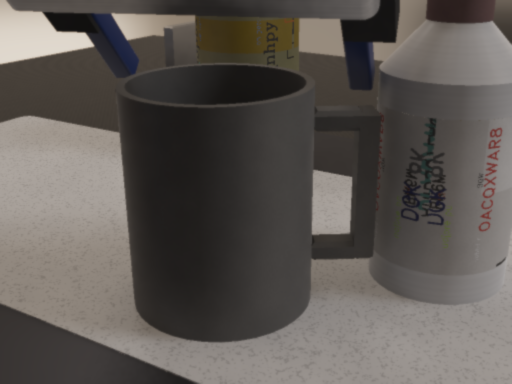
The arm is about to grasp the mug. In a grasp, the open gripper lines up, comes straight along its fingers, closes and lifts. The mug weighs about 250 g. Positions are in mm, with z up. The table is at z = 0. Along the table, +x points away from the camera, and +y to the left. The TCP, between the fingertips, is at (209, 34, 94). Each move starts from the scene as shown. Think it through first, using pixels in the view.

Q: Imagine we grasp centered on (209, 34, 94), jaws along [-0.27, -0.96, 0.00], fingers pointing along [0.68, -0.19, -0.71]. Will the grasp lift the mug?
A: Open fingertips: (138, 70) and (350, 80)
Their height above the table: 94 mm
Way in: clear.
The fingers overlap it by 14 mm from their tips.
They meet a corner or a slope.
That's too steep for friction to hold.
Answer: No

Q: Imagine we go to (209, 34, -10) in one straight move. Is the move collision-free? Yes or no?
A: Path of the gripper's tip: (239, 75) to (243, 269)
Height above the table: 94 mm to -10 mm
After 16 mm, a finger hits the mug at (370, 105).
Answer: No
